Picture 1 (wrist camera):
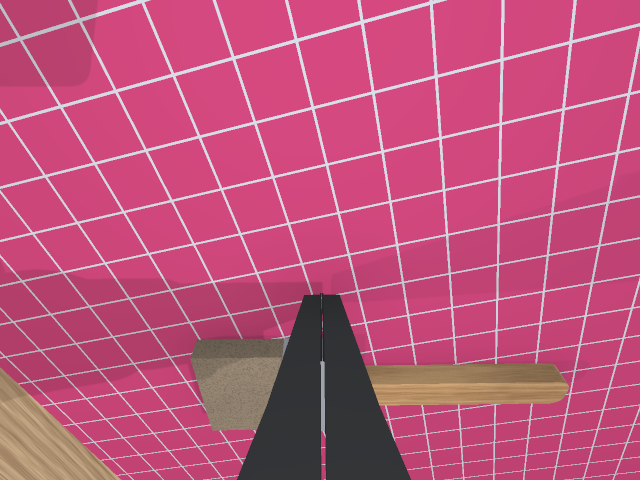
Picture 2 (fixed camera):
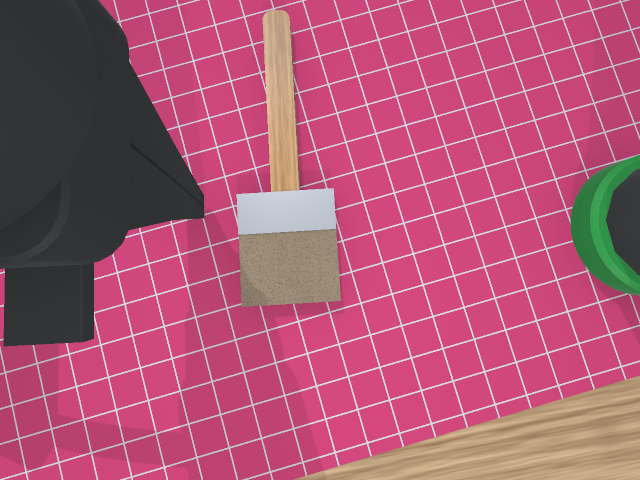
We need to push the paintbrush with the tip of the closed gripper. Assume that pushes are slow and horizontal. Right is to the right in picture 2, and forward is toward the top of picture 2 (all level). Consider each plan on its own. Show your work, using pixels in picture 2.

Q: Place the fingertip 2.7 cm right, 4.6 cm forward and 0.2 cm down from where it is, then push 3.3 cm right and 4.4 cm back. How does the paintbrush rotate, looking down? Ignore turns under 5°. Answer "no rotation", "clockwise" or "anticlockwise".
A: Center of mass: (286, 193)
Path: (236, 139) to (286, 205)
Looking along the push, its line passes 0.4 cm right of the center of mass.
That leaves almost no lever to turn it.
Answer: no rotation

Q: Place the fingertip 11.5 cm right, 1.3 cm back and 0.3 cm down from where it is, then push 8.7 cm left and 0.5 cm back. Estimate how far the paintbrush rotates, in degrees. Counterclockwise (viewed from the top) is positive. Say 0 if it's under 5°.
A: Center of mass: (286, 193)
Path: (369, 227) to (235, 235)
Looking along the push, its line passes 2.5 cm left of the center of mass.
Pushing on the left turns it clockwise.
Answer: -34

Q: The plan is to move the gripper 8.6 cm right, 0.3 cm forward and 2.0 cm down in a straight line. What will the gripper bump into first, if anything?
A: Path of the gripper's tip: (192, 207) to (324, 207)
Height above the table: 0.9 cm to -1.1 cm
After 2.2 cm, a finger hits the paintbrush at (237, 194).
Answer: The paintbrush

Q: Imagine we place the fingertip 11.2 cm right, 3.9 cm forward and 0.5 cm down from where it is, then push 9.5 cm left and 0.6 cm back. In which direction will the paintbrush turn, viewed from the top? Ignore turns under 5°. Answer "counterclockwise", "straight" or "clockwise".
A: Center of mass: (286, 193)
Path: (364, 150) to (221, 159)
Looking along the push, its line passes 2.6 cm right of the center of mass.
Pushing on the right turns it counterclockwise.
Answer: counterclockwise

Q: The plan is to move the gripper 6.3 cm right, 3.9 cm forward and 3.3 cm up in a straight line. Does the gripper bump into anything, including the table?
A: Path of the gripper's tip: (192, 207) to (285, 128)
Height above the table: 0.9 cm to 4.2 cm
Nothing is in the way.
Answer: No

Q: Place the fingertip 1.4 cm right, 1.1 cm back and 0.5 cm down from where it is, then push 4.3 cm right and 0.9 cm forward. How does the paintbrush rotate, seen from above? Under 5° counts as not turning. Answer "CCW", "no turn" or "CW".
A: Center of mass: (286, 193)
Path: (214, 225) to (281, 211)
Looking along the push, its line passes 1.0 cm right of the center of mass.
Pushing on the right turns it counterclockwise.
Answer: CCW

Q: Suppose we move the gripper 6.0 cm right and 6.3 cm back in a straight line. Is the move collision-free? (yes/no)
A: Path of the gripper's tip: (192, 207) to (283, 307)
Height above the table: 0.9 cm to 0.9 cm
After 3.4 cm, a finger hits the paintbrush at (238, 232).
Answer: no

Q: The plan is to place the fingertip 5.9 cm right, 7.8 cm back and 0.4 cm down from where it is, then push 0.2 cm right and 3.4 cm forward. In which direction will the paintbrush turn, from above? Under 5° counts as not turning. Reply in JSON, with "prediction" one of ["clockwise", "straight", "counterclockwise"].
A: Center of mass: (286, 193)
Path: (283, 329) to (287, 276)
Looking along the push, its line passes 0.4 cm right of the center of mass.
That leaves almost no lever to turn it.
Answer: {"prediction": "straight"}
